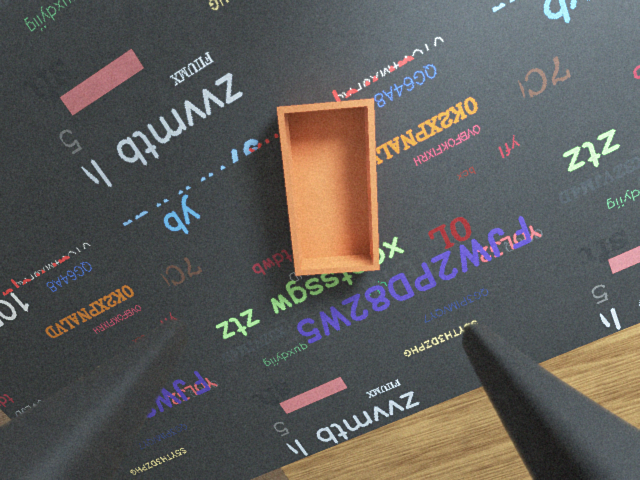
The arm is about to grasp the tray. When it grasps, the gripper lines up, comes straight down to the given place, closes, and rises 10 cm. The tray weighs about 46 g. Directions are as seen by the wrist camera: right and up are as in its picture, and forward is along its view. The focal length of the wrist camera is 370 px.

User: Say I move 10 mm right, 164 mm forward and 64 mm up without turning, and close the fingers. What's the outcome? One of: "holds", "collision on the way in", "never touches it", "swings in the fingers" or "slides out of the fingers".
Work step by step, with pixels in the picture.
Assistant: Open fingertips: [283, 185] and [388, 186]
Their height above the table: 8 mm
Way in: clear.
The fingers overlap it by 17 mm from their tips.
Width at the pads: 61 mm
Once gripped, the pads press on it about 5° from head-on.
Weight: about 46 g
Center of mass: [331, 189], 4 mm horizontally from the middle of where it's gripped
The pads can hold that.
Answer: holds

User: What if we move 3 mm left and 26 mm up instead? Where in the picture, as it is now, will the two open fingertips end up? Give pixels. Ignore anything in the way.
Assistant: [175, 236] and [451, 240]

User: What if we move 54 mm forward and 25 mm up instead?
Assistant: [233, 240] and [412, 242]

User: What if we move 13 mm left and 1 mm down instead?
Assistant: [138, 334] and [413, 338]

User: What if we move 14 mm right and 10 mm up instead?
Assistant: [236, 295] and [513, 299]

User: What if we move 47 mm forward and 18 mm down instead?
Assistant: [229, 346] and [417, 349]

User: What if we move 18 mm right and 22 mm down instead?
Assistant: [253, 413] and [530, 418]
